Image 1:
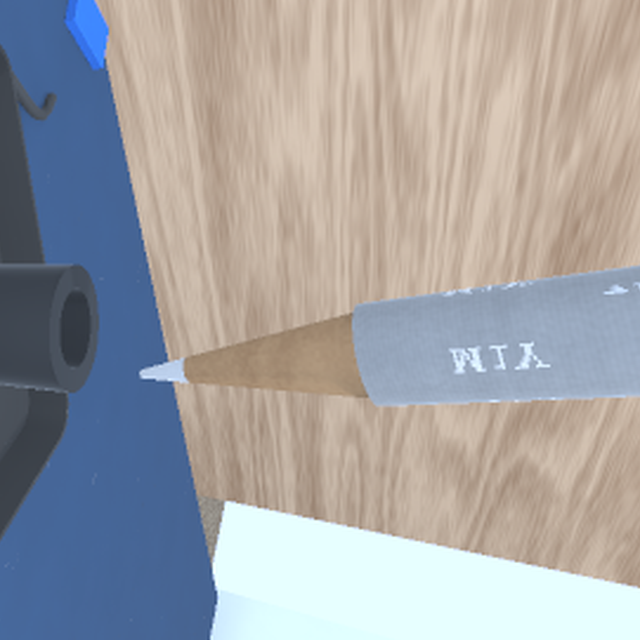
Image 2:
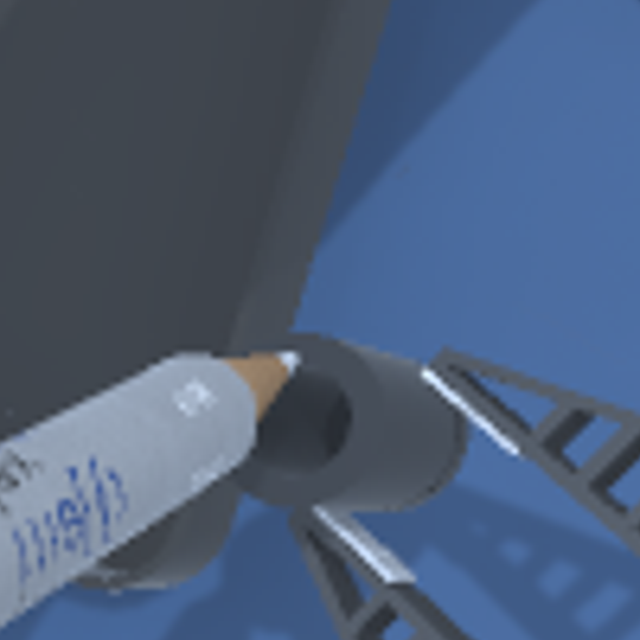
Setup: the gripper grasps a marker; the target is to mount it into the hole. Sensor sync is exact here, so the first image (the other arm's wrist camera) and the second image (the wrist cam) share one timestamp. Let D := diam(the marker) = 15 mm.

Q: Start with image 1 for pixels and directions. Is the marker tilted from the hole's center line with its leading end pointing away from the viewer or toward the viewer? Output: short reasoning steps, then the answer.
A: If it were straight, the marker would be seen about 74° from end-on
It's seen about 62° from end-on
Its tail end leans 74 - 62 = 12° toward the viewer, so its leading end points away from the viewer
So: Away
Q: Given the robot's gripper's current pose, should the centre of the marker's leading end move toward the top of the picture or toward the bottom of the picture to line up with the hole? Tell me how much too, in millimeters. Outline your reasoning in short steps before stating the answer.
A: Leading end at (141, 374), hole at (75, 328)
Gap along the axis ≈ 11.9 mm
Pushed straight in, it lands at (80, 368)
Its miss has a component of 39.2 px toward the bottom of the picture
Scale that way ≈ 5.15 px/mm
Offset = 39.2 / 5.15 = 7.6 mm
So: 7.6 mm up
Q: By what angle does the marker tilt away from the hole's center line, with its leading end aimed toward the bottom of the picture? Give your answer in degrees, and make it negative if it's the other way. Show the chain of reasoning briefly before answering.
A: Leading end at (141, 374)
50 mm back along its center line: (501, 342)
If it were straight, that would be at (507, 408)
The difference has a component of 64.8 px toward the top of the picture
At about 7.46 px/mm, that's 64.8 / 7.46 = 8.7 mm
Its tail end leans asin(8.7 / 50) = 10° that way, so its leading end points toward the bottom of the picture
So: +10
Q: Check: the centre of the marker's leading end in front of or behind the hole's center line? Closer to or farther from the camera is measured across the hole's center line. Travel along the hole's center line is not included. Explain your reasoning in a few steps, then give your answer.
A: Image 1: leading end at (141, 374), hole at (75, 328)
Image 2: leading end at (293, 358), hole at (295, 420)
Let g be the gap along the axis, d the offset away from image 1's camera, and s the offset downward in image 1
s ≈ 7.6 mm
In image 1 it looks 12.2 mm out along the axis: 0.93 g + 0.37 d - 0.01 s = 12.2
In image 2 it looks -8.1 mm across the axis (down is positive): -0.62 d - 0.79 s = -8.1
Solving: g = 11.9 mm, d = 3.4 mm
So: Behind
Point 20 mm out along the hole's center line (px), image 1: (186, 334)
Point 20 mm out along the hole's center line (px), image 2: (244, 412)
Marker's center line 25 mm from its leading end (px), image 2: (227, 397)
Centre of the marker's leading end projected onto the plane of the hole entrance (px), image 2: (321, 365)
